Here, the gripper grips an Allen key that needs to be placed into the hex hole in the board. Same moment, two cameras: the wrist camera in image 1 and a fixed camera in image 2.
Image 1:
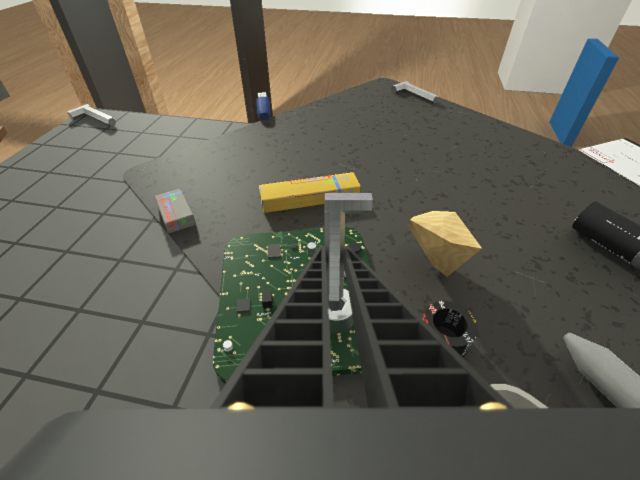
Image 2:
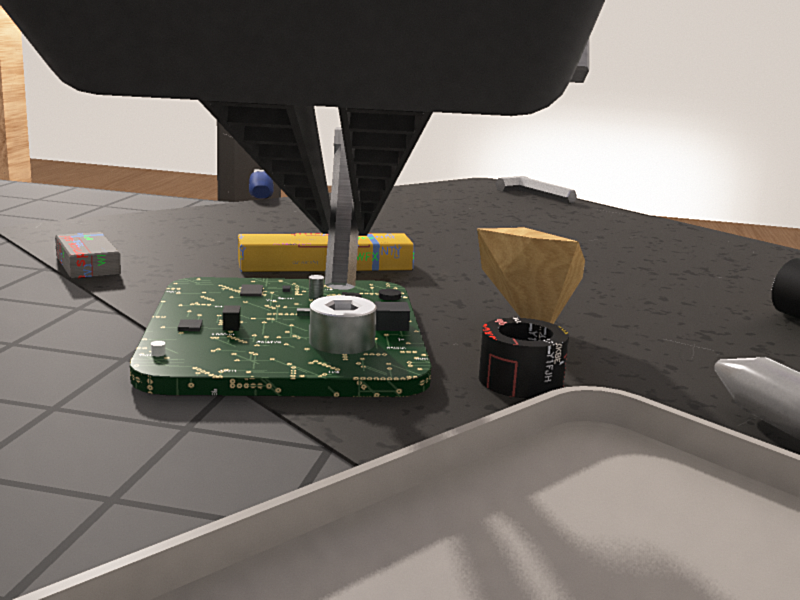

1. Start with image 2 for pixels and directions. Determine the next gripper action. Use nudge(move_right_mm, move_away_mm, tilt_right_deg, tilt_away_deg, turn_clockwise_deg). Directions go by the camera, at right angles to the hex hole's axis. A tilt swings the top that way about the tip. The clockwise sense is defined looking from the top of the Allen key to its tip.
nudge(1.2, 1.3, -2, -27, -6)
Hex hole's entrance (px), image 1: (335, 302)
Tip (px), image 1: (333, 297)
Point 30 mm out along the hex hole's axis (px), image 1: (337, 260)
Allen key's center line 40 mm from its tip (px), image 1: (334, 213)
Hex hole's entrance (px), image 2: (343, 305)
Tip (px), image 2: (339, 287)
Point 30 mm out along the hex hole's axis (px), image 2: (346, 204)
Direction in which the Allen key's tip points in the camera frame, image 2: [-0.06, 0.98, -0.18]
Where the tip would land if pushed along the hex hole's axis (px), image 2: (339, 306)
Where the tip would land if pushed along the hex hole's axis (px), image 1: (333, 304)
